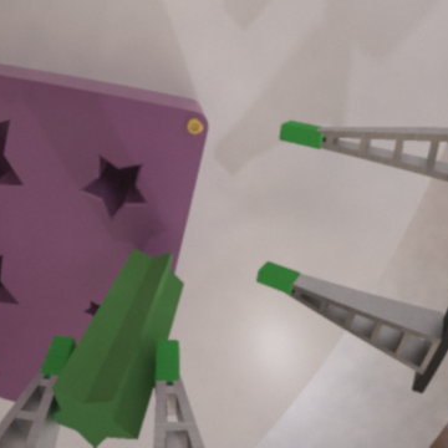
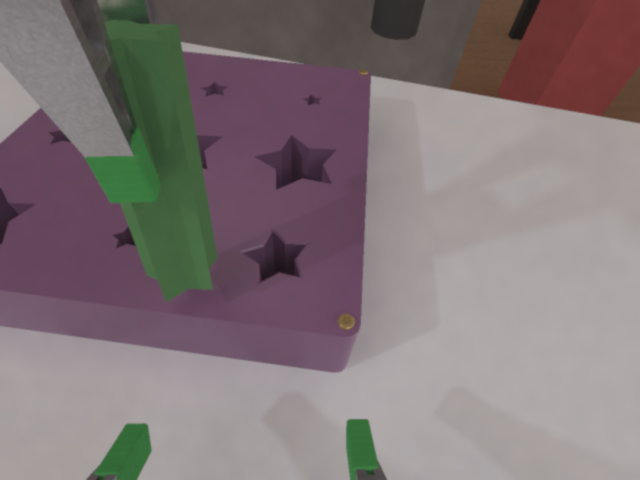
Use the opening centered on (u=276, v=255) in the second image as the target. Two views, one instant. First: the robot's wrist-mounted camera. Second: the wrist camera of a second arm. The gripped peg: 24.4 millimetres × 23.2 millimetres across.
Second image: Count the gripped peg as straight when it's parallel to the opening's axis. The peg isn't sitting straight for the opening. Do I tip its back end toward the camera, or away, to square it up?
Toward
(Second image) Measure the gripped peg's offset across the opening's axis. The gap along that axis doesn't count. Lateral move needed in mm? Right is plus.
34.4 mm
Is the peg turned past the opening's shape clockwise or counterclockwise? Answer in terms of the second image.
counterclockwise
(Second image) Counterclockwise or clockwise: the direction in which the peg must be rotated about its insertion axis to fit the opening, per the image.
clockwise
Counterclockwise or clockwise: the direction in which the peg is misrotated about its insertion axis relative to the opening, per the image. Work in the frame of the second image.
counterclockwise
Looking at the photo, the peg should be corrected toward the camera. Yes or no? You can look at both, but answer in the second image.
No
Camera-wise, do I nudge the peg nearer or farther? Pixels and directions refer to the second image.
farther
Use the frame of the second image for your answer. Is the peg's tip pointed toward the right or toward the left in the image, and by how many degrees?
Toward the left, 3.9°
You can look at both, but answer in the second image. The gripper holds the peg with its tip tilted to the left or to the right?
The tip is tilted to the left.
